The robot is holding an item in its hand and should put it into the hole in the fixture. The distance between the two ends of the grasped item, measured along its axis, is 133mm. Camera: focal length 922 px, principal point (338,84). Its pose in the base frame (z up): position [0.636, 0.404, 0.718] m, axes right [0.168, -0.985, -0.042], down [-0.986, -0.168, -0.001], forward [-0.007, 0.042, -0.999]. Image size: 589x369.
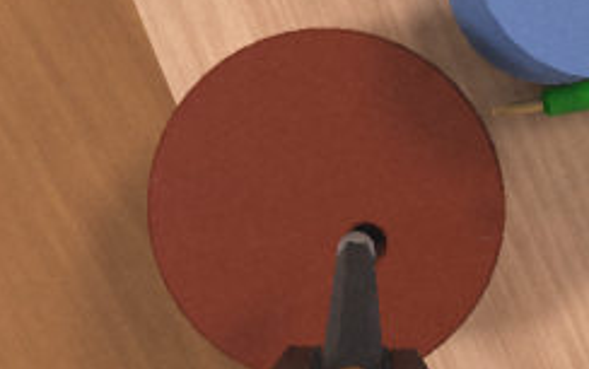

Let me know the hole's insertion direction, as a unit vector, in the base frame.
[0.00, 0.00, -1.00]
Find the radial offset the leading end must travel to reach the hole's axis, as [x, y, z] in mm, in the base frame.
[-4.8, -3.3, 0.0]
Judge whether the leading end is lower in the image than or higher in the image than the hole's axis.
higher
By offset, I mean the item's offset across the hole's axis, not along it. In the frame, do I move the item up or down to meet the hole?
down
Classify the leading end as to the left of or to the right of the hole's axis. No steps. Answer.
left
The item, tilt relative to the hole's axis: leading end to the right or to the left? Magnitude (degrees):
left, 1 degree
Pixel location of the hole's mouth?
(366,244)
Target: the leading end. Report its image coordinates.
(356,249)
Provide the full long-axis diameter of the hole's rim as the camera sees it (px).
41 px
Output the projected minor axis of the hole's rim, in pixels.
40 px
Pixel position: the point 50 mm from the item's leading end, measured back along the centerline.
(354,289)
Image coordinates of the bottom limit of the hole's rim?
(366,264)
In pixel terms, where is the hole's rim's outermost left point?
(346,244)
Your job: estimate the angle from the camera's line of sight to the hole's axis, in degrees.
10 degrees
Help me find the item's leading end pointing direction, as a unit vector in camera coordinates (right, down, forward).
[0.02, 0.00, 1.00]
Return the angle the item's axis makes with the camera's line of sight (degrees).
10 degrees
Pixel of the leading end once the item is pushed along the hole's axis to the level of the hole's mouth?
(358,227)
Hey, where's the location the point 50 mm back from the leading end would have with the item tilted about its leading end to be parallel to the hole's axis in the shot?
(350,289)
